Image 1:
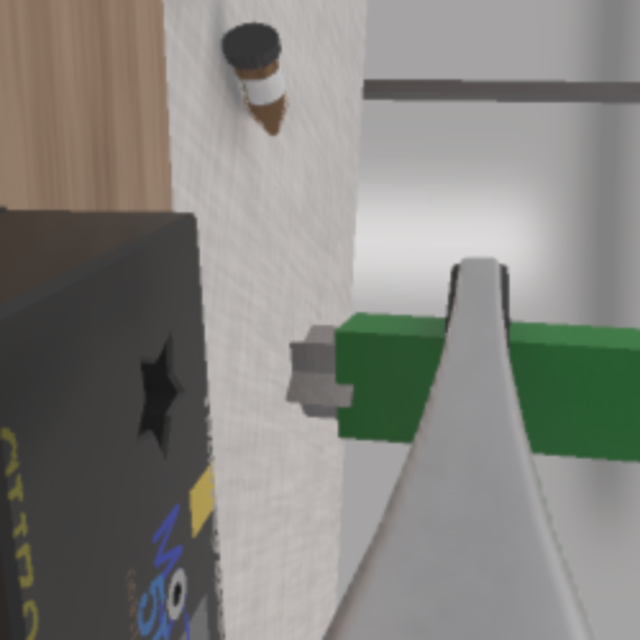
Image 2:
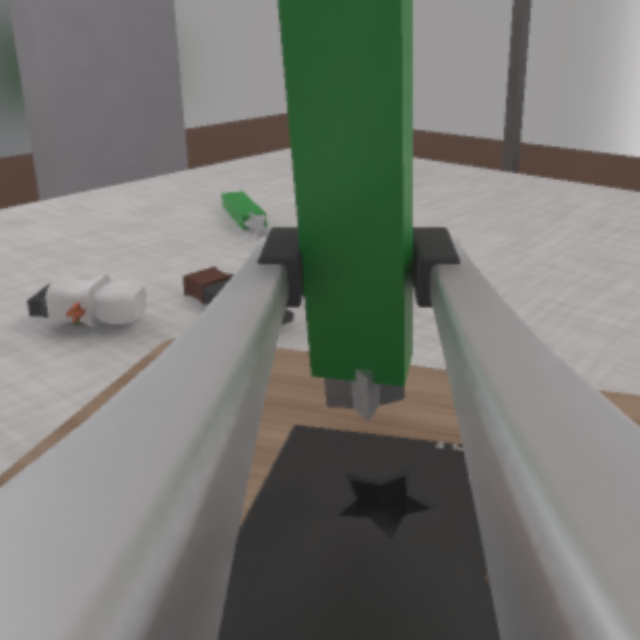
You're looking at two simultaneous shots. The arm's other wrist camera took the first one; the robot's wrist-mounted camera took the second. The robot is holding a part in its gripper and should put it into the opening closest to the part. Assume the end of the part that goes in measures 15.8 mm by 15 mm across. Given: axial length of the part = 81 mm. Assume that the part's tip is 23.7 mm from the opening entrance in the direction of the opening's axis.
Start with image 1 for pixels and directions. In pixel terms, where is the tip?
(302, 370)

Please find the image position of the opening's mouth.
(160, 396)

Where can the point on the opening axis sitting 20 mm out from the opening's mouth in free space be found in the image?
(279, 397)

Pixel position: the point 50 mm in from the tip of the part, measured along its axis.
(599, 391)

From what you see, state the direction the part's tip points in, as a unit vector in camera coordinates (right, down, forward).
[-0.99, -0.05, 0.16]

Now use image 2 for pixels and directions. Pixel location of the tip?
(364, 395)

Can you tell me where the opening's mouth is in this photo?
(383, 499)

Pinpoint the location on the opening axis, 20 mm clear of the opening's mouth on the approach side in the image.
(384, 417)

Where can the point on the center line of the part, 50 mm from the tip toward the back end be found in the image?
(354, 165)

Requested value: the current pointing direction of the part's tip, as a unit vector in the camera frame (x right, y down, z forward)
[0.04, 0.88, 0.48]

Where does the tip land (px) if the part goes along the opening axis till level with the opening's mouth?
(364, 492)

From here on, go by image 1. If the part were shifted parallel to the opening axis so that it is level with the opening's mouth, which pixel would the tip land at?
(161, 369)

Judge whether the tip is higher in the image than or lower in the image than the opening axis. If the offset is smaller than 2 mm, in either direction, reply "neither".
Higher

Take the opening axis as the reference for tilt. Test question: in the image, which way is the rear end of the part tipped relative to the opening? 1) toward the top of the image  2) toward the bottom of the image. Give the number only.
2

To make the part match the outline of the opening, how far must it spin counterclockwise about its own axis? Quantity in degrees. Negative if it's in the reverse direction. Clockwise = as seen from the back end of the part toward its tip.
0

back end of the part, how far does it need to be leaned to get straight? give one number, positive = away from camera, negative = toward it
+9°

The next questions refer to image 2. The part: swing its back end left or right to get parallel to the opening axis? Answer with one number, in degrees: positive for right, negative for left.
2

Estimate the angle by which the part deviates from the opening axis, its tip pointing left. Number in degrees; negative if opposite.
-2

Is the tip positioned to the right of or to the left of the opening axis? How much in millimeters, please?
Left, 4 mm

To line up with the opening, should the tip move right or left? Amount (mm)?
Right, 4 mm

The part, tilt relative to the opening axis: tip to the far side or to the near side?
Far side

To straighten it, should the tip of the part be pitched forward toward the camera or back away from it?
The tip should be pitched forward toward the camera.
